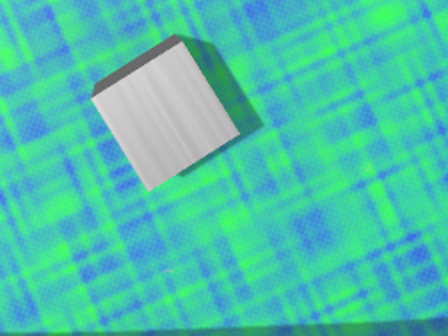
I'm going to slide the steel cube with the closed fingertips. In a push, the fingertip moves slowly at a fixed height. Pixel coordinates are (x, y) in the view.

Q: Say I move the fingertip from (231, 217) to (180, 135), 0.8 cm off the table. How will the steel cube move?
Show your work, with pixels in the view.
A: In the view, it goes mostly up.
The center of mass is at (162, 107).
The push's line passes through the center of mass.
Pushing up, through the center of mass, slides it with almost no turn.
Answer: It slides along with almost no turn.
